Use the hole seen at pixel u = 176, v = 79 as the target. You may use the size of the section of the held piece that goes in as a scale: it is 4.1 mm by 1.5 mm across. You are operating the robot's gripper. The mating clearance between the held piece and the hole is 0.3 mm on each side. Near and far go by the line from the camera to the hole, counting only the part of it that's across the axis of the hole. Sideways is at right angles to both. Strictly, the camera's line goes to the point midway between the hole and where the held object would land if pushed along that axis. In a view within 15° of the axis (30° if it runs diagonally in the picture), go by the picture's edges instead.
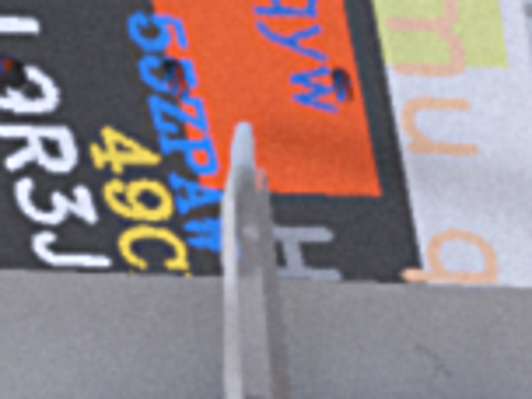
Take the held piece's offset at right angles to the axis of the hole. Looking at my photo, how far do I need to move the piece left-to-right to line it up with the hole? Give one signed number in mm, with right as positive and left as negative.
-8.1 mm

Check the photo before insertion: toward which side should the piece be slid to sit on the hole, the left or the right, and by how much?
The left, 8.1 mm

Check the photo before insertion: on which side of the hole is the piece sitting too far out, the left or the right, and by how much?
The right, 8.1 mm

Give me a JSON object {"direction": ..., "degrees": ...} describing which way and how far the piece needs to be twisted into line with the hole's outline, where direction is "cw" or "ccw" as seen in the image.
{"direction": "ccw", "degrees": 24}

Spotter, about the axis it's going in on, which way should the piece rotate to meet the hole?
Counterclockwise

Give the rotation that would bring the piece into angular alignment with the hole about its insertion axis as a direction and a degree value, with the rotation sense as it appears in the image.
anticlockwise 24 deg

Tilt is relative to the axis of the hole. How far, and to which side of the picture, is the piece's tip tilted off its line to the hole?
15° to the left

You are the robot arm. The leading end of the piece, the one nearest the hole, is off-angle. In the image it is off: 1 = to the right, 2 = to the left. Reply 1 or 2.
2

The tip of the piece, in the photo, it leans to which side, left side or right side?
left
